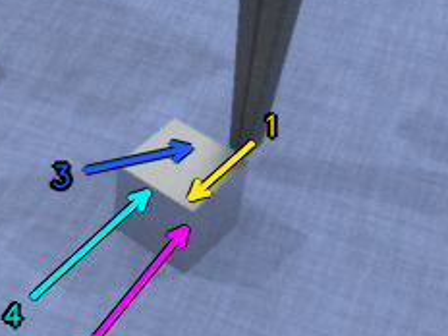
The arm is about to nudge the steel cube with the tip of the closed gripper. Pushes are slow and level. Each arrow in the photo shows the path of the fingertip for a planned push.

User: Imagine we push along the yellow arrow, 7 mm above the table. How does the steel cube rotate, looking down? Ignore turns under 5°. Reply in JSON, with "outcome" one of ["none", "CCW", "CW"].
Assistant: {"outcome": "none"}
